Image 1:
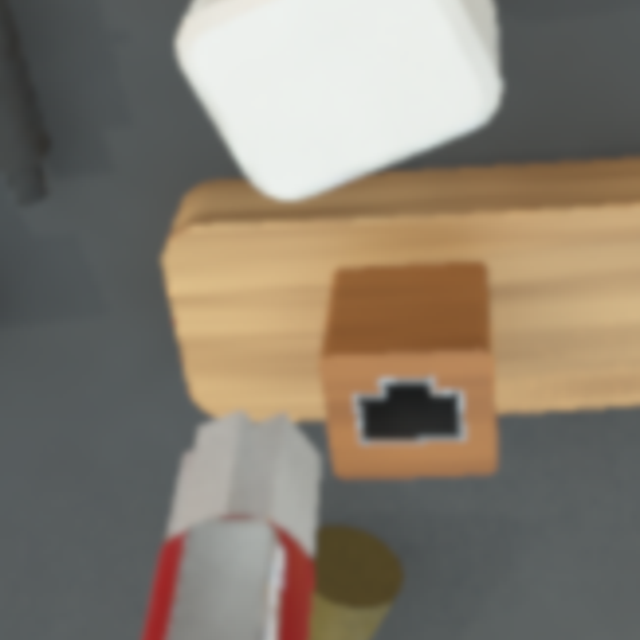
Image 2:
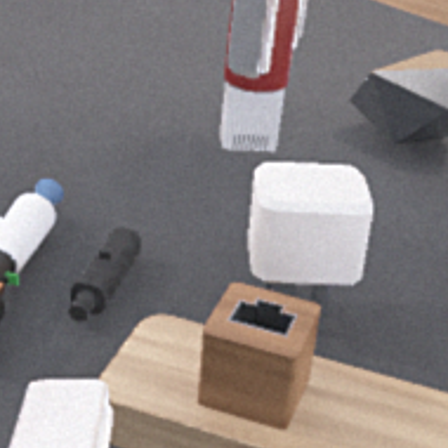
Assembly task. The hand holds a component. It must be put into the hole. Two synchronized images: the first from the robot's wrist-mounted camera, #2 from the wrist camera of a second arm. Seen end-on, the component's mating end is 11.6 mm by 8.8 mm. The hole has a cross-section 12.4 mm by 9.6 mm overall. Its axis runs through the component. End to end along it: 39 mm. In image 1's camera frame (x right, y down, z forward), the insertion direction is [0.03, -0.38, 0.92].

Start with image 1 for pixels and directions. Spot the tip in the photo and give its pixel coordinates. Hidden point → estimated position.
[252, 454]

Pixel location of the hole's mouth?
[410, 417]

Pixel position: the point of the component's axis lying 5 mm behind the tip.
[247, 488]

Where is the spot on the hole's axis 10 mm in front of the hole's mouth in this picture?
[407, 471]

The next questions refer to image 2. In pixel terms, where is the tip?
[247, 143]

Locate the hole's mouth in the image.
[262, 318]

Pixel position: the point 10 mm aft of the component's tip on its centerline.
[252, 102]

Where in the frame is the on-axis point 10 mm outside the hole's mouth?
[267, 279]

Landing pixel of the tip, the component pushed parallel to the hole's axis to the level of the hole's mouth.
[237, 256]

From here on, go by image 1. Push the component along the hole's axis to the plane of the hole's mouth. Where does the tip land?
[286, 288]

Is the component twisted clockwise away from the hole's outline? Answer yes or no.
No

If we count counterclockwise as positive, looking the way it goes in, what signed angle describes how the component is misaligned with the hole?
25°

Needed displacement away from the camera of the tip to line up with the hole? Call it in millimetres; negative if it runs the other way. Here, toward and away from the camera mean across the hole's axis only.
17

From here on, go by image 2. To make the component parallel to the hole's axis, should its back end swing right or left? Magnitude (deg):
Left, 2°

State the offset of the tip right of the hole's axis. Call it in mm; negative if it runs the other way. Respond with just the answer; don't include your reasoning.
-7

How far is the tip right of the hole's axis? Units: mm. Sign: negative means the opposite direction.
-7
